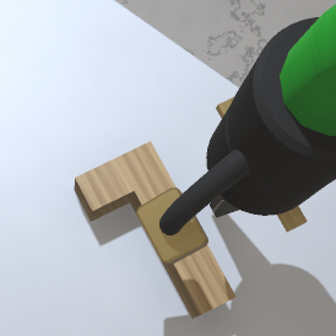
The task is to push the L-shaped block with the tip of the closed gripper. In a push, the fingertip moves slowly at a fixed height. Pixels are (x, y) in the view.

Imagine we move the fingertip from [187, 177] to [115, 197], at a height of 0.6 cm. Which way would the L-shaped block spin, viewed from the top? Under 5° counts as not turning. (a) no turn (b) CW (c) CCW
c
